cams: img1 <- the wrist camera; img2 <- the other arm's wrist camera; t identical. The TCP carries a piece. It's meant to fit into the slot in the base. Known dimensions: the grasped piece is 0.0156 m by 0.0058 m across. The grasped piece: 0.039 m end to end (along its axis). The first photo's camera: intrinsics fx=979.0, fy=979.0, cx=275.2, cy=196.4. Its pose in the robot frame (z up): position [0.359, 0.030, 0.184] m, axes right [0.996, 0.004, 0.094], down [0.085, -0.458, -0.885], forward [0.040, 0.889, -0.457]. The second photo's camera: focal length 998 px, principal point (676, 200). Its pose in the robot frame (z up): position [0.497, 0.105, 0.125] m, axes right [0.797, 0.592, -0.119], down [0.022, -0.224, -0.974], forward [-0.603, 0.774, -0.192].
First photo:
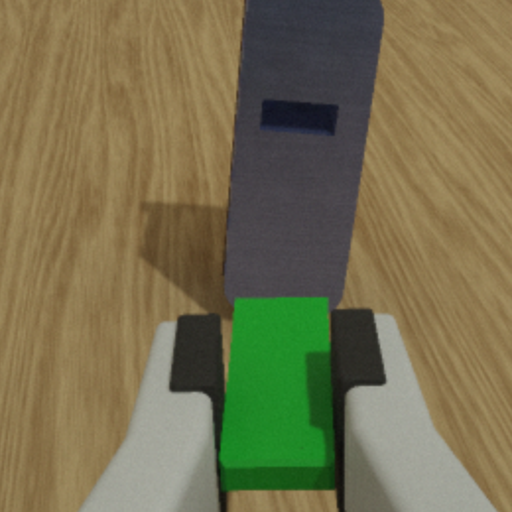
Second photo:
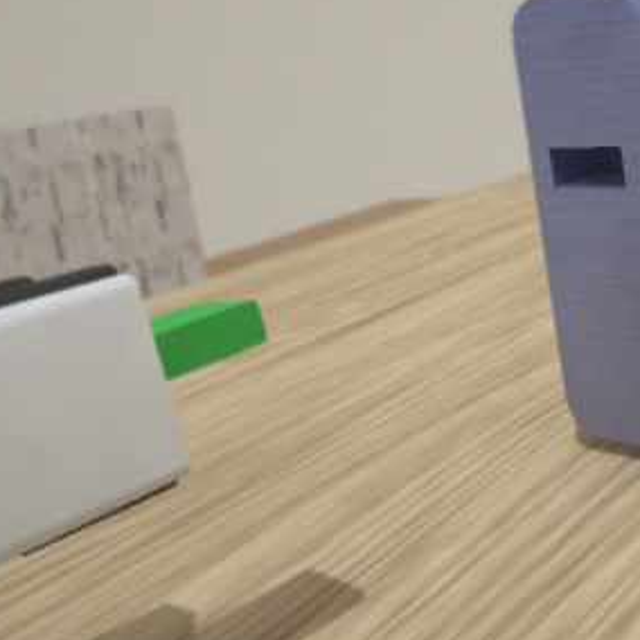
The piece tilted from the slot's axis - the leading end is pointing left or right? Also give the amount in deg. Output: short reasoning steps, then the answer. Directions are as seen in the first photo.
Leading end at (281, 309)
30 mm back along its center line: (278, 430)
If it were straight, that would be at (287, 426)
The difference has a component of 8.8 px left
At about 6.92 px/mm, that's 8.8 / 6.92 = 1.3 mm
Its back end leans asin(1.3 / 30) = 2° that way, so its leading end points right
Answer: 2° right
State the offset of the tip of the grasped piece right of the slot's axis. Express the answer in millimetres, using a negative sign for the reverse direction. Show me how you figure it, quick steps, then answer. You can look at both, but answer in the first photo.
Leading end at (281, 309), slot at (299, 117)
Gap along the axis ≈ 69.2 mm
Pushed straight in, it lands at (274, 143)
Its miss has a component of 26.8 px left
Scale that way ≈ 4.3 px/mm
Offset = 26.8 / 4.3 = 6.2 mm
Answer: -6.2
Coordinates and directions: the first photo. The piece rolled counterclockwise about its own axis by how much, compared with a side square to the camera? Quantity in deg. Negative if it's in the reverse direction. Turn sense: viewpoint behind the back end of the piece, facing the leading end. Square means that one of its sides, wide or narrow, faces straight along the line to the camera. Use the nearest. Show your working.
Across its leading end, its midline runs from (240, 309) to (323, 308)
Square to the camera, that would run from (240, 308) to (323, 310)
So it's rolled about 3° counterclockwise
Answer: 3
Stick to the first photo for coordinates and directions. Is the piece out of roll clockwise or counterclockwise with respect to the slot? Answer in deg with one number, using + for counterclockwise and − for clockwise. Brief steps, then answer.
Across its leading end, its midline runs from (240, 309) to (323, 308)
Matched to the slot, that would run from (240, 305) to (322, 313)
So it's rolled about 7° counterclockwise
Answer: 7
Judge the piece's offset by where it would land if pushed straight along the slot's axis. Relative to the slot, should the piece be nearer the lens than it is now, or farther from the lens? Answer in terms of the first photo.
Nearer
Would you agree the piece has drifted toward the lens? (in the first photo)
No
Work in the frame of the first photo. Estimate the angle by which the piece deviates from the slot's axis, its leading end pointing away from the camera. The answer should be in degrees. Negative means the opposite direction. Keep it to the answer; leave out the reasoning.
-1
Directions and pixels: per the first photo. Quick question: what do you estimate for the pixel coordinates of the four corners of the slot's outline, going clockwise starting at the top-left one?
(262, 98), (338, 105), (334, 136), (259, 130)
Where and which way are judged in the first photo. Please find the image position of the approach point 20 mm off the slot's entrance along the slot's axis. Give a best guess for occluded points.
(303, 154)
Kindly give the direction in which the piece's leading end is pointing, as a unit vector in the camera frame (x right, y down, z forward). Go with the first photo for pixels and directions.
[0.02, -0.48, 0.87]
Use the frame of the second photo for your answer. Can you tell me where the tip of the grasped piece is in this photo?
(236, 319)
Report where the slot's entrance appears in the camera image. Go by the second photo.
(586, 167)
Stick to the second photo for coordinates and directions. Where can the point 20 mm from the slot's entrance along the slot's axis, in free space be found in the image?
(510, 191)
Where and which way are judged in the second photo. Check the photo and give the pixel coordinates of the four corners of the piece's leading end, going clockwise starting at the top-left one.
(207, 306), (257, 303), (267, 334), (216, 335)
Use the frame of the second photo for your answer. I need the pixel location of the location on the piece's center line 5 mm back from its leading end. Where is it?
(200, 333)
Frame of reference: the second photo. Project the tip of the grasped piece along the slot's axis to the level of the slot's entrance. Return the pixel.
(571, 203)
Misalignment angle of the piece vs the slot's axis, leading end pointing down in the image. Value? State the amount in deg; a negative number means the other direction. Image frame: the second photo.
-1
